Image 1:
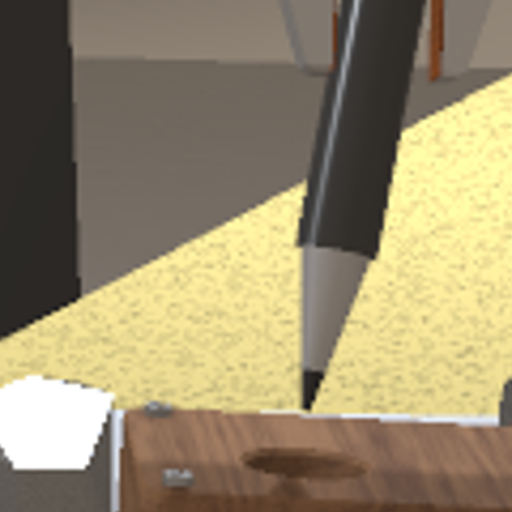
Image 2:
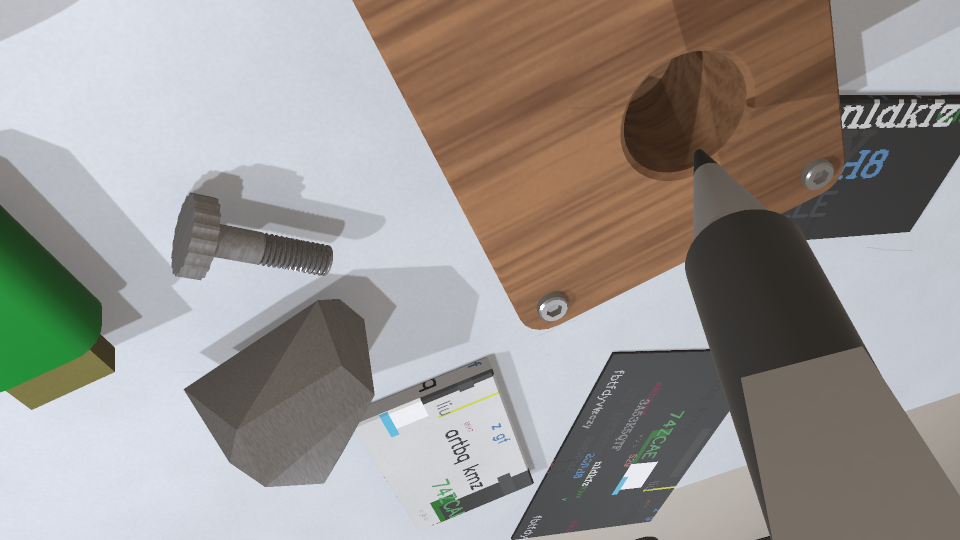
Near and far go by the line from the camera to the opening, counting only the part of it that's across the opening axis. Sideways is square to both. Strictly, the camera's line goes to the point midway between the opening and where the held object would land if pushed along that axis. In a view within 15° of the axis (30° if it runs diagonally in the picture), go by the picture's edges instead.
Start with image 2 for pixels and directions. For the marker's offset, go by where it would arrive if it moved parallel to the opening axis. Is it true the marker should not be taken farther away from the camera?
No
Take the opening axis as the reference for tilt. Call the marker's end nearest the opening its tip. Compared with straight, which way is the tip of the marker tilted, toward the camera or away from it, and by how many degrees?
Away from the camera, 13°
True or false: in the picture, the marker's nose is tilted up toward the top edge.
True
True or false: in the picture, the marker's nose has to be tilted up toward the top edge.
False
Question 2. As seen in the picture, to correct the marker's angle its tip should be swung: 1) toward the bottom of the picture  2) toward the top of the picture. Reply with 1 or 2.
1
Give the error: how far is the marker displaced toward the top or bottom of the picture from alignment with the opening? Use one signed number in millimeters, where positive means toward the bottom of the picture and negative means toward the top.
+2.4 mm
